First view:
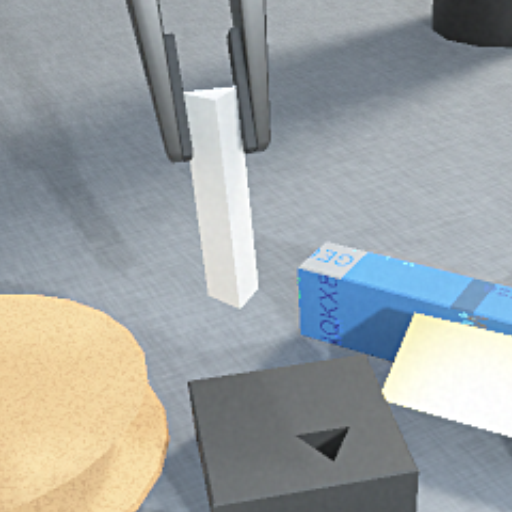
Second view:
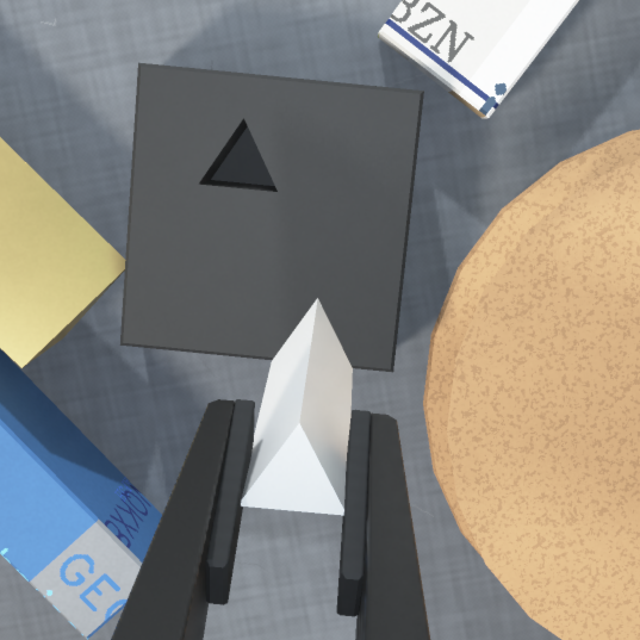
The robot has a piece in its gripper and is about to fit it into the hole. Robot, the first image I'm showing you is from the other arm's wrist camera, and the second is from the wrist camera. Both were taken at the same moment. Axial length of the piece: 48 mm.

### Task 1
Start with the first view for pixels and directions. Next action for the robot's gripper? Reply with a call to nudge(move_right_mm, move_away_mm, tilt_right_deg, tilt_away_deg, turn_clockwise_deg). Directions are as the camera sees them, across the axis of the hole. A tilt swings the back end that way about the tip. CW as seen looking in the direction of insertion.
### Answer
nudge(20.1, -22.1, 1, -8, 1)
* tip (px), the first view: (235, 297)
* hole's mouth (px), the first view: (326, 441)
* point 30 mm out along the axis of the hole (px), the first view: (323, 341)
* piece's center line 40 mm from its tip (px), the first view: (215, 129)
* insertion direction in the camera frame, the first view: [0.03, 0.74, 0.67]
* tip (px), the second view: (314, 342)
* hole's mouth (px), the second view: (240, 164)
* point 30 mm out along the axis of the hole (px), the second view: (219, 171)
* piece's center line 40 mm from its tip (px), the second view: (298, 452)
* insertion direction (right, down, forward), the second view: [0.02, -0.17, 0.98]
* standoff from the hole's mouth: 30 mm
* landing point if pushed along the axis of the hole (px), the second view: (319, 311)
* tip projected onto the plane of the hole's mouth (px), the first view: (245, 393)

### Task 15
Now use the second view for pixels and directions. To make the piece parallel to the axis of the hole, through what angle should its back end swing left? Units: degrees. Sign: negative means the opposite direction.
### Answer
-1
